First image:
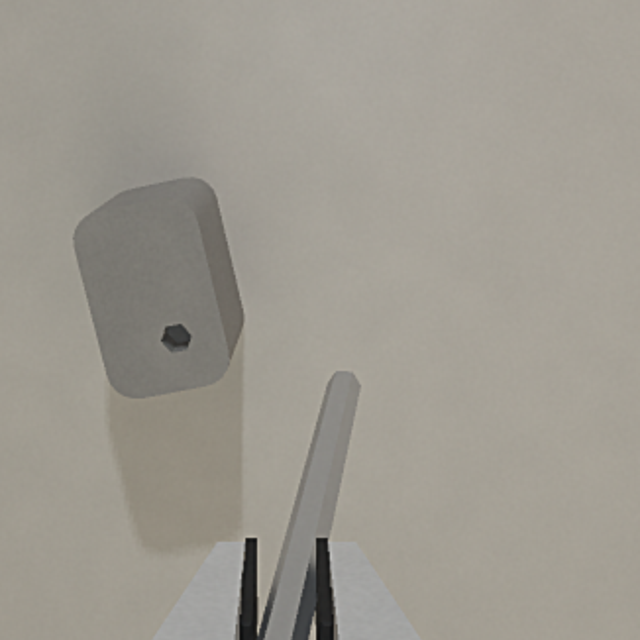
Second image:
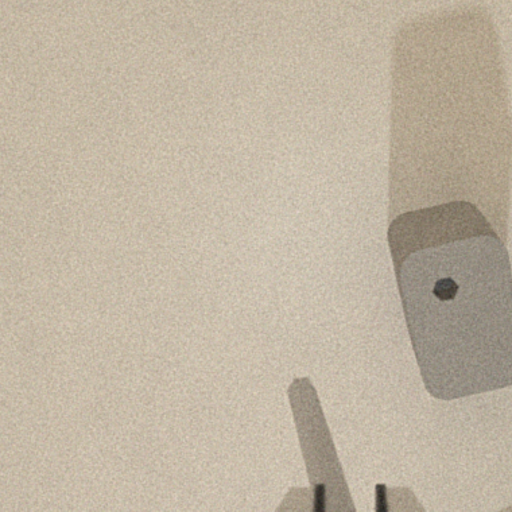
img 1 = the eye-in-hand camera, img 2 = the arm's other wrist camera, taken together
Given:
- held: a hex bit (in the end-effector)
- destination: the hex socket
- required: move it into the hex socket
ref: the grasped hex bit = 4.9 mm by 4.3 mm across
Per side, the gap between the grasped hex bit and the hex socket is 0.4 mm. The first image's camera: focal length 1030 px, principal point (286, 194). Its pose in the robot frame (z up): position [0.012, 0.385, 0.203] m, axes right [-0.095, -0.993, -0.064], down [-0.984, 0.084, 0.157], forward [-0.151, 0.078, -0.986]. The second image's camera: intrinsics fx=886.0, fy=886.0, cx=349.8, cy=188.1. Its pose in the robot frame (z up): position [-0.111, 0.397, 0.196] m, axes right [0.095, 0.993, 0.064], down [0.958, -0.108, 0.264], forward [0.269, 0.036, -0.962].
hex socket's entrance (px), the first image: (176, 338)
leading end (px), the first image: (344, 383)
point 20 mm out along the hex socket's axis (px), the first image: (155, 375)
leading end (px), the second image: (301, 388)
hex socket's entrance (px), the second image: (445, 289)
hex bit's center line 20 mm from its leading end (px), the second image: (315, 438)
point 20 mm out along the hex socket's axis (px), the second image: (463, 329)
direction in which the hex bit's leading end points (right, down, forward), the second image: [-0.16, -0.15, 0.98]
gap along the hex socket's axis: 33.5 mm
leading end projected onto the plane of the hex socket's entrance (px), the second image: (299, 310)
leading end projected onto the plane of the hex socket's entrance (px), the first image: (345, 319)
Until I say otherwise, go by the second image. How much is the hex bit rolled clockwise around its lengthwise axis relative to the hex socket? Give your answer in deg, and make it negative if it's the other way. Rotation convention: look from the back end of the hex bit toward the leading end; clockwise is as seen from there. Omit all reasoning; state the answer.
13
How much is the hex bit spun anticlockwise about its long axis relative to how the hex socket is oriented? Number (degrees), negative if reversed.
-13
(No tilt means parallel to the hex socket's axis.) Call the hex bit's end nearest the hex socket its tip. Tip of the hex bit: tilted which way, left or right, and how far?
7° to the left
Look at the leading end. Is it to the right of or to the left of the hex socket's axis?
left
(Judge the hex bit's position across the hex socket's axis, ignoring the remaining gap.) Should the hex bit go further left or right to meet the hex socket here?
right
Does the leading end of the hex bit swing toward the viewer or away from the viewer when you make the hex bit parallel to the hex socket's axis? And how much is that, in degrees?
5° toward
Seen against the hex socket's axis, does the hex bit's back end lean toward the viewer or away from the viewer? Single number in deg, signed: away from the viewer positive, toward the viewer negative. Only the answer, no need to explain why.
-5
